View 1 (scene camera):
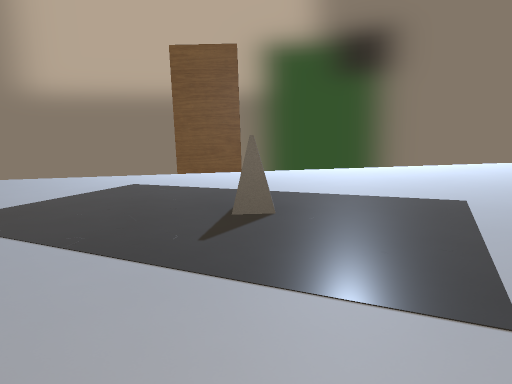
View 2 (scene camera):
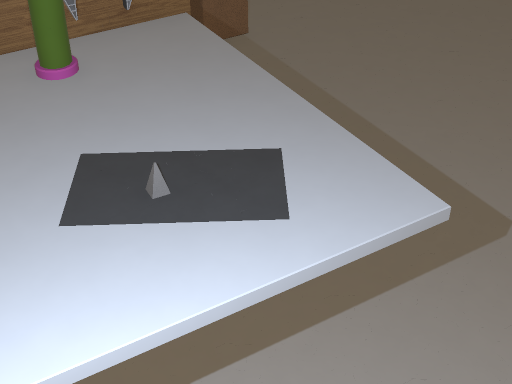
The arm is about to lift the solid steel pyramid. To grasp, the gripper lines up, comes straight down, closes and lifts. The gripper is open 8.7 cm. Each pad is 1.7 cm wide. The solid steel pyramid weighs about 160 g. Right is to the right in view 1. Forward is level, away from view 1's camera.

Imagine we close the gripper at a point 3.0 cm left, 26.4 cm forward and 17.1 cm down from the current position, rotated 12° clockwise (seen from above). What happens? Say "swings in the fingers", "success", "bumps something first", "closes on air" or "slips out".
bumps something first

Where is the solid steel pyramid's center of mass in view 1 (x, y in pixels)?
[253, 189]
